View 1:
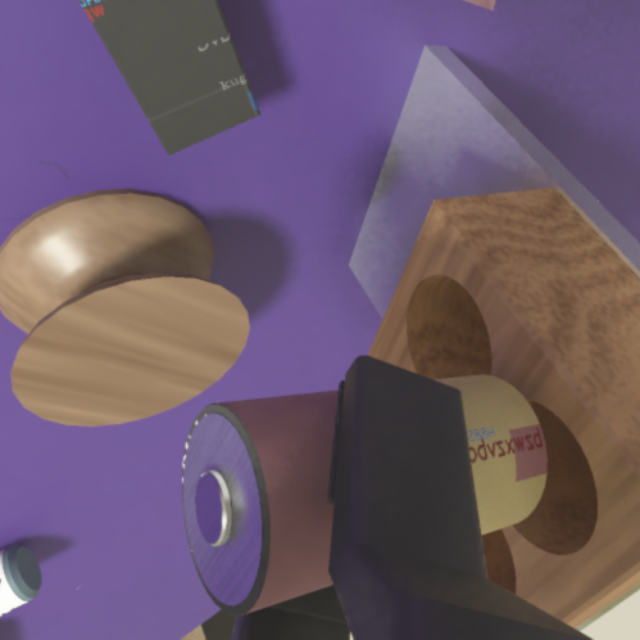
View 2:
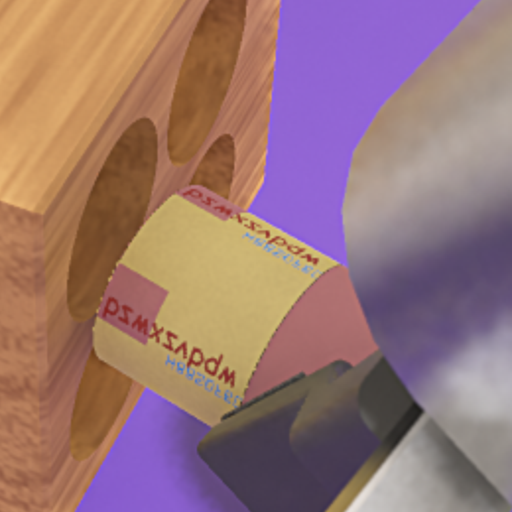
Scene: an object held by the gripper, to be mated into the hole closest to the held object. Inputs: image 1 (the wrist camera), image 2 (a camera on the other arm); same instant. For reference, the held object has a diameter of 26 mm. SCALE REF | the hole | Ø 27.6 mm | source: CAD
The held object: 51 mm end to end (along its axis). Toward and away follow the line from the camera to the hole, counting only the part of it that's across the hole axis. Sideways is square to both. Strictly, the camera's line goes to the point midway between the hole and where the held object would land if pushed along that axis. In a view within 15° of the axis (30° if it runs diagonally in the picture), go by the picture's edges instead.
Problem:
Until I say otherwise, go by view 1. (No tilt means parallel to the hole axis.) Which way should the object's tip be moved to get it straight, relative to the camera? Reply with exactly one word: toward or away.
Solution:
toward

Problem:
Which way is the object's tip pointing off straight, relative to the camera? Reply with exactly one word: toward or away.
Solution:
away

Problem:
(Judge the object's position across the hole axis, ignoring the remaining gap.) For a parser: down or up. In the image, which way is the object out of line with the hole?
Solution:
up

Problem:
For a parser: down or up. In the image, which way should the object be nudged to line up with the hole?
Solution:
down

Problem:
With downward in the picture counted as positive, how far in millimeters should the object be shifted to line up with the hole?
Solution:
+7 mm

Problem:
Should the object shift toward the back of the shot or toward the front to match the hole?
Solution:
Toward the front

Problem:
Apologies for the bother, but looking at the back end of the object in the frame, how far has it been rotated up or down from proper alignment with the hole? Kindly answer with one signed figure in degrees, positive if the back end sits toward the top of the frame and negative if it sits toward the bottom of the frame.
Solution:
+6°

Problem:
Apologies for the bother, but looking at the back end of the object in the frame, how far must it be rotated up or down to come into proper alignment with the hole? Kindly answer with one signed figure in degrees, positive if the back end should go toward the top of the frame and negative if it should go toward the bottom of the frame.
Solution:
-6°

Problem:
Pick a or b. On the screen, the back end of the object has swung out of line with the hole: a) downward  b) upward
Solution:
b
